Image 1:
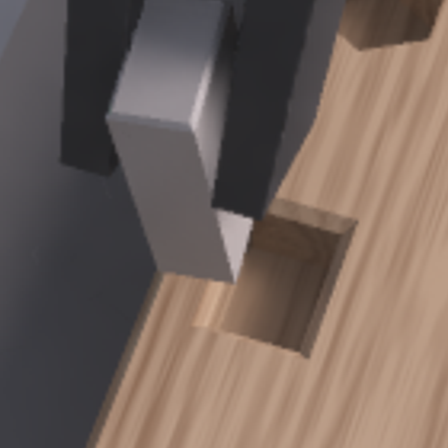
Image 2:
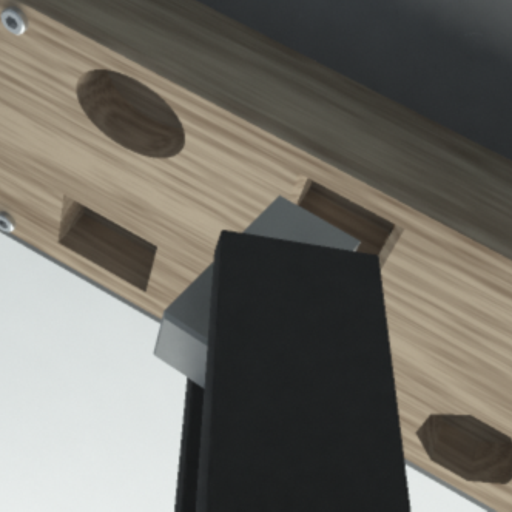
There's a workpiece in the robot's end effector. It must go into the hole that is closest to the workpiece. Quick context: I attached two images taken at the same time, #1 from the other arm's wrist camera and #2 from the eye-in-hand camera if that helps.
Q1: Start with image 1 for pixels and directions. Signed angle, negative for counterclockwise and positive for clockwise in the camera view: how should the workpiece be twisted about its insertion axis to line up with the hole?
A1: 4°
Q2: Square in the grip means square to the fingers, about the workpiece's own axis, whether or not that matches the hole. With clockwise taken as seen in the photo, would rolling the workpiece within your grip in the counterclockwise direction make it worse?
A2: Yes
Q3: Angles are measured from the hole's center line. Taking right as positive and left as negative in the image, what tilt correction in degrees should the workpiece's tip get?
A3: -8°
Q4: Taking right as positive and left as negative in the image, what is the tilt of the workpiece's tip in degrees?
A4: 8°
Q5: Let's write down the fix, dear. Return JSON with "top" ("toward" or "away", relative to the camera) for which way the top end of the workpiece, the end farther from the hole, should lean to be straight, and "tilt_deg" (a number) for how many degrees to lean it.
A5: {"top": "away", "tilt_deg": 5}
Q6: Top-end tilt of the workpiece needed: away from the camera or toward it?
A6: The top end needs tilting 5° away from the camera.
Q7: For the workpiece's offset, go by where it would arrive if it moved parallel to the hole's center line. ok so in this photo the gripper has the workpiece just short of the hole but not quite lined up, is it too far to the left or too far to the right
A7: too far to the left
